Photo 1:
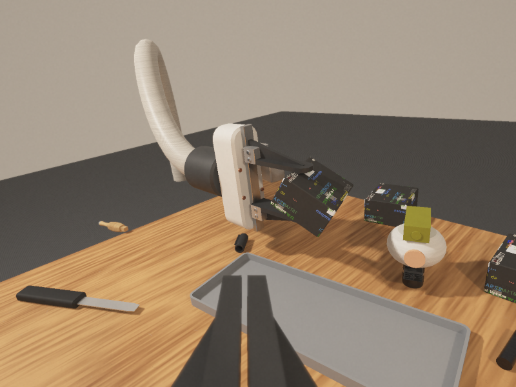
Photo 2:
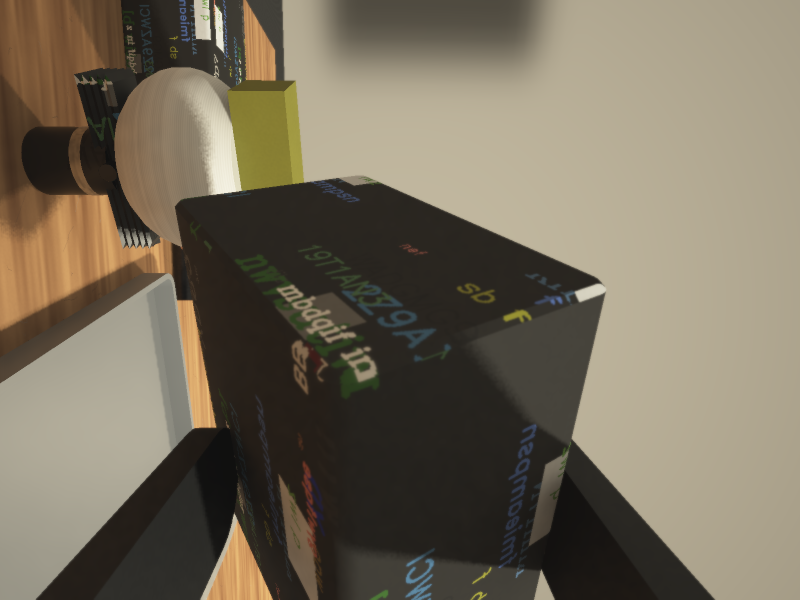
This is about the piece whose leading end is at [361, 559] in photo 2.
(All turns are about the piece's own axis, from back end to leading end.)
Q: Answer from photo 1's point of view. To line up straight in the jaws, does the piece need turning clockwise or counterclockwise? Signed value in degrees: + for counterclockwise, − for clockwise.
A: 31
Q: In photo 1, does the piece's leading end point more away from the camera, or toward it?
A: toward
